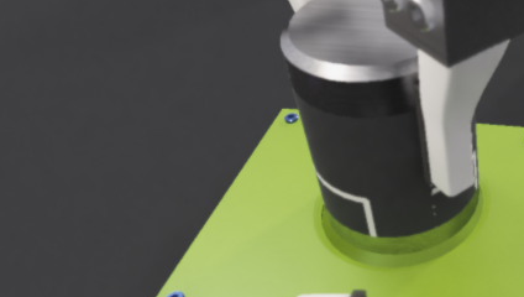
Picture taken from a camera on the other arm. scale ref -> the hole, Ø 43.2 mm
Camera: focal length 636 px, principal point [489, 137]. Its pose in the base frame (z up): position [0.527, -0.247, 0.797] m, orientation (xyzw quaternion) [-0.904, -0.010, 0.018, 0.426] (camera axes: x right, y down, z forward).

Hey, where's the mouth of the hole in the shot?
[402, 201]

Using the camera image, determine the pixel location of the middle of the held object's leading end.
[404, 200]

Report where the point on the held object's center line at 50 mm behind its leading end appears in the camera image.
[378, 37]

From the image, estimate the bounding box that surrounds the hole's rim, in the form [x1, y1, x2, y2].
[320, 148, 483, 265]

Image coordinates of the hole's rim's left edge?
[320, 215]

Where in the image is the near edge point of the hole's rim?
[412, 263]

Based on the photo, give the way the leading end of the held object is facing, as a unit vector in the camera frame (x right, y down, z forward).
[0.03, 0.77, 0.64]

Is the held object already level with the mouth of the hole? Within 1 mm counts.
yes

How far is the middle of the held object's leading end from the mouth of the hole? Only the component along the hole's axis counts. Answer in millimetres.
0.7 mm

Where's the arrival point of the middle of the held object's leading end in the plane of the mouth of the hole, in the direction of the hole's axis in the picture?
[404, 202]

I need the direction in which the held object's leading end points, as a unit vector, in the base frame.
[0.00, 0.01, -1.00]

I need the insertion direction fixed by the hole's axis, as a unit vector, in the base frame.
[0.00, 0.00, -1.00]

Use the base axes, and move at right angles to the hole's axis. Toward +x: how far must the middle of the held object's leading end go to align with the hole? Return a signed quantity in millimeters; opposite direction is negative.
-0.6

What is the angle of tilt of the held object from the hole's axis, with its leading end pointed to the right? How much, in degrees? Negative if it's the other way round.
0

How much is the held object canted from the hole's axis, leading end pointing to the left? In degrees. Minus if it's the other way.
0

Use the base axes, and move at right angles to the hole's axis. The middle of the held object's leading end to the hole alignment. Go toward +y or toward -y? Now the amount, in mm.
+y, 0.4 mm

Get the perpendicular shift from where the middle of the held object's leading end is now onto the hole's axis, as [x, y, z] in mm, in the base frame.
[-0.6, 0.4, 0.0]

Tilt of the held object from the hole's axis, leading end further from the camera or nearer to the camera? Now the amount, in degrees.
0°

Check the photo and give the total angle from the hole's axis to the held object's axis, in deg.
1°
